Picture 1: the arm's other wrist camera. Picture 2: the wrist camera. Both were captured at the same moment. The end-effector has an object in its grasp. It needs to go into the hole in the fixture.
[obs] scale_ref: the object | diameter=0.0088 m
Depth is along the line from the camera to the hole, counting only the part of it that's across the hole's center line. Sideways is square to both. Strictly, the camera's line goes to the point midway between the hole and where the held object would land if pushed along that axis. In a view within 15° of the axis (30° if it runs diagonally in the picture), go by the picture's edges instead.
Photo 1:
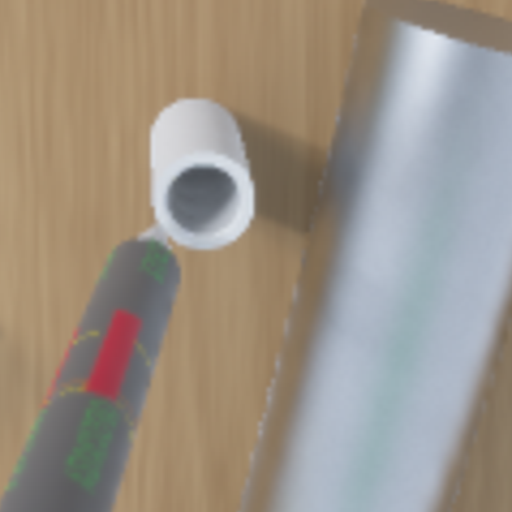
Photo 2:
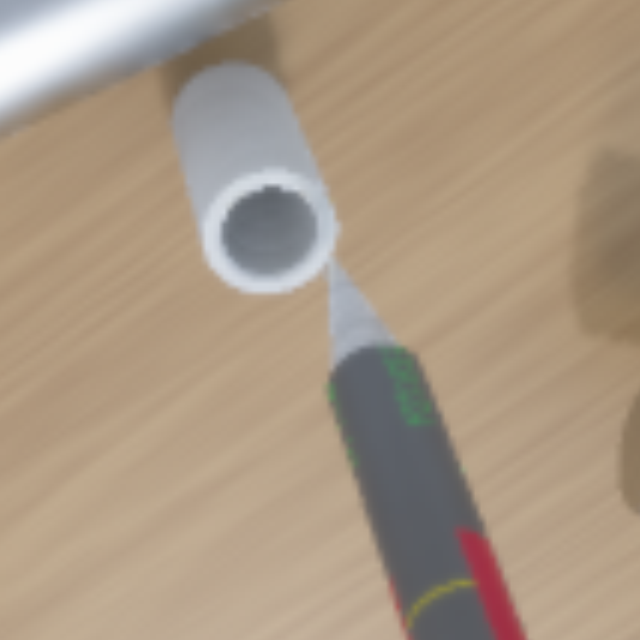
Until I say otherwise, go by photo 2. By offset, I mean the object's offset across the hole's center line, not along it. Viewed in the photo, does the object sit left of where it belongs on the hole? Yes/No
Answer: No

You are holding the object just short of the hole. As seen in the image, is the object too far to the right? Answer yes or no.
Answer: Yes

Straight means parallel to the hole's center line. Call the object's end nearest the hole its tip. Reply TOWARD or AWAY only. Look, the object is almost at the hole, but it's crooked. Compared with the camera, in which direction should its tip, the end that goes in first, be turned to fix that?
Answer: AWAY

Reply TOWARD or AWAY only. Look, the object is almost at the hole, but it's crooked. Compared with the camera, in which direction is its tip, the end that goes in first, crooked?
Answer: TOWARD

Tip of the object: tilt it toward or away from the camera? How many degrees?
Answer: Away, 7.2°

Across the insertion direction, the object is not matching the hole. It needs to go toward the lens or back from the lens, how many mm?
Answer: Toward the lens, 4 mm.
